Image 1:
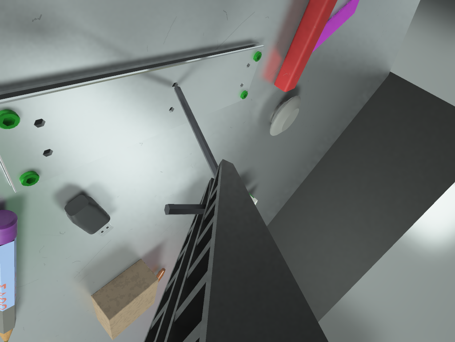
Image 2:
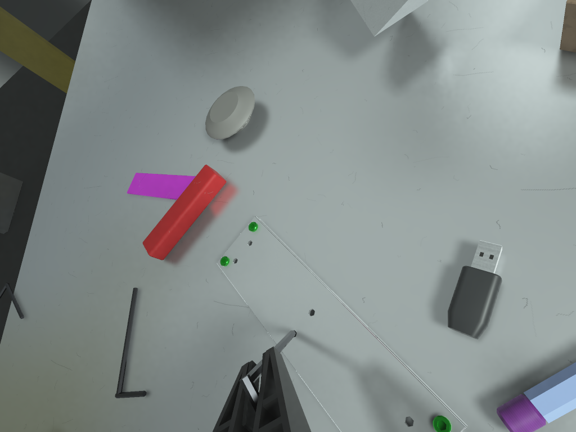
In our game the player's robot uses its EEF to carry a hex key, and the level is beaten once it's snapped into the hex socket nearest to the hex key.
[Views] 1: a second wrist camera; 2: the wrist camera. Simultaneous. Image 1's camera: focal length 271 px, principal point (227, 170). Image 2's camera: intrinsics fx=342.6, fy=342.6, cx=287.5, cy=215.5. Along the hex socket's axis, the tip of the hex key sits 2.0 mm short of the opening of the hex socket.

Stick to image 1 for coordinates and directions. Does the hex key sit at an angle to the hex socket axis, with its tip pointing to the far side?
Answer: yes

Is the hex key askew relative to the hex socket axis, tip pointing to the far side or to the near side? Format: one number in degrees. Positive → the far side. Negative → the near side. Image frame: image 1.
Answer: 19

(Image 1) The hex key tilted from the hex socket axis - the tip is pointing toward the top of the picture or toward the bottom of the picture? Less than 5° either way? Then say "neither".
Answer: up

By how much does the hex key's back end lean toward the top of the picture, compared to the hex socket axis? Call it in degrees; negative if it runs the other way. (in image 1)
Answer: -17

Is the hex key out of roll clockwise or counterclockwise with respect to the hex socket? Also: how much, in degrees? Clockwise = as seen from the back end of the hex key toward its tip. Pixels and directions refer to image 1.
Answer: Can't tell exactly from this view: somewhere between 45° clockwise and 11° clockwise. A closer look or another angle would help.
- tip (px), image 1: (177, 88)
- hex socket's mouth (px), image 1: (175, 85)
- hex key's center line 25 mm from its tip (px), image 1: (192, 122)
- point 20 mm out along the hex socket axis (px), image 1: (203, 107)
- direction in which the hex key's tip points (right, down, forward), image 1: [-0.37, -0.74, 0.56]
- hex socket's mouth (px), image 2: (293, 333)
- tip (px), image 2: (292, 333)
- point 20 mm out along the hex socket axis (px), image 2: (271, 329)
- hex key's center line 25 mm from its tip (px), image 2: (281, 345)
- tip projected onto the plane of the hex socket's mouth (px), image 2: (294, 333)
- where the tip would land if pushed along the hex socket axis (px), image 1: (174, 86)

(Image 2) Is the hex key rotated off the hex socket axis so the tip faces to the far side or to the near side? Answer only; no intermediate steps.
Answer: far side

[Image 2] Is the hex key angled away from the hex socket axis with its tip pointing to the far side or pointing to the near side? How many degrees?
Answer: 22° to the far side
